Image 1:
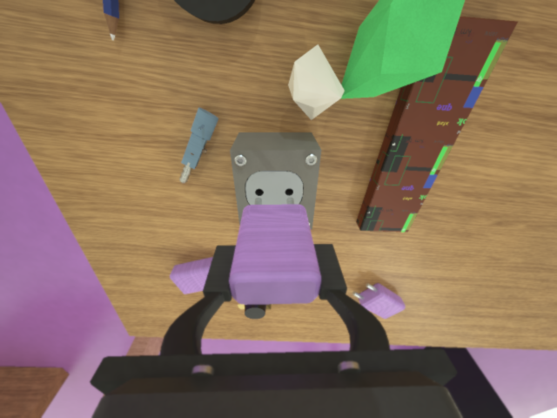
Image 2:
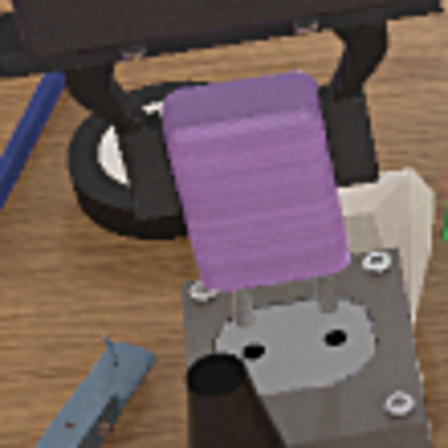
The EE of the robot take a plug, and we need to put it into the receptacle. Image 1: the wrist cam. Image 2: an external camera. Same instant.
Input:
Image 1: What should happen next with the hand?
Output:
It's lined up and straight, so guide it straight in.
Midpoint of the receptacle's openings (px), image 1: (274, 192)
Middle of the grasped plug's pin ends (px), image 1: (274, 199)
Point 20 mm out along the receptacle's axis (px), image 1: (274, 210)
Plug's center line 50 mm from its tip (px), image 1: (275, 264)
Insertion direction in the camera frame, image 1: [-0.02, -0.56, 0.83]
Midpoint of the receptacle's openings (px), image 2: (294, 345)
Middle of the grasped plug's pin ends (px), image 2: (287, 316)
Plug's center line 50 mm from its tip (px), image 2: (249, 147)
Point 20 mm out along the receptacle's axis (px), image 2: (280, 281)
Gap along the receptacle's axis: 9.2 mm
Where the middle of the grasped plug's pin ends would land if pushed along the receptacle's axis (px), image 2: (294, 345)
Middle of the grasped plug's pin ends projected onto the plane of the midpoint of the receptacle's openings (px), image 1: (274, 192)
